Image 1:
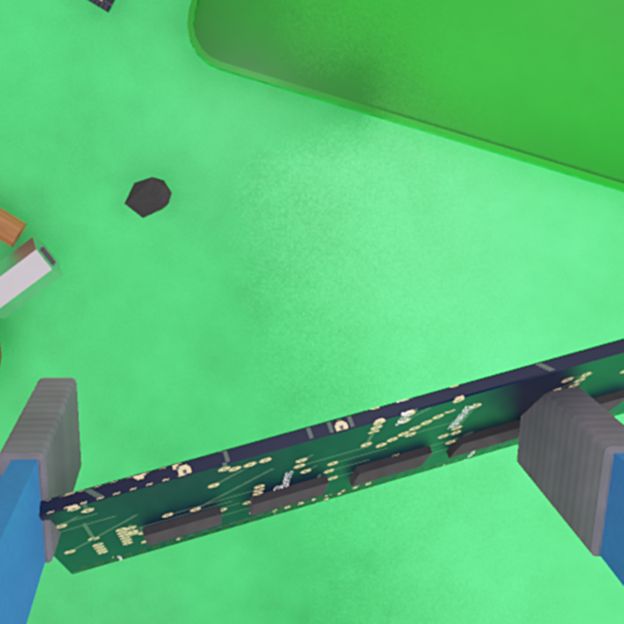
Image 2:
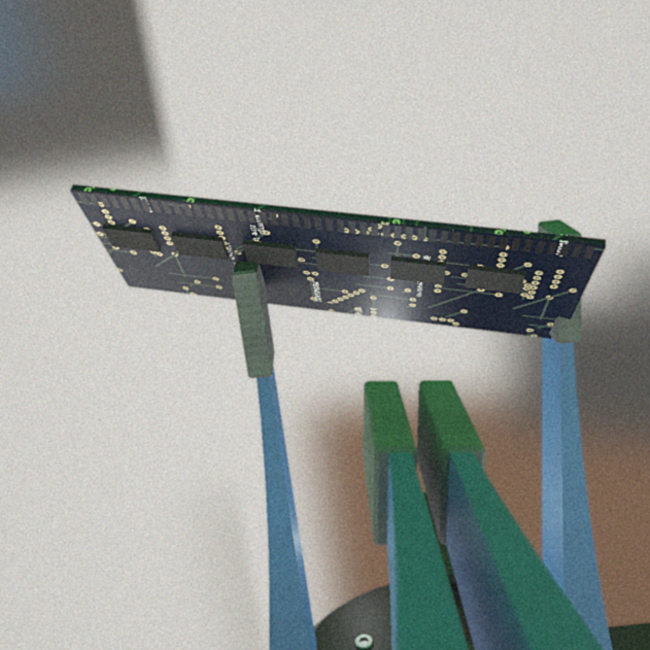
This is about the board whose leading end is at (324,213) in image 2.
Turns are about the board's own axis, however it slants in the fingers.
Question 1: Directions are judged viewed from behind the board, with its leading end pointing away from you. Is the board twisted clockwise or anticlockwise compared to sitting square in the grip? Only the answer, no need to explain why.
Anticlockwise

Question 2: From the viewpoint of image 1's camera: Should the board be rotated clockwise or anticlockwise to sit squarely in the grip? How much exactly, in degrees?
15° clockwise

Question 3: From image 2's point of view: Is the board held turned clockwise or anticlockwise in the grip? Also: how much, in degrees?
15° clockwise

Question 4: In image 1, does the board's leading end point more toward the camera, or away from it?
Away

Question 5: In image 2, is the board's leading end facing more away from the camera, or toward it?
Toward

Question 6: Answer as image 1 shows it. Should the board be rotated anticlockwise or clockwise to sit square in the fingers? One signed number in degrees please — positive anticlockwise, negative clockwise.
-15
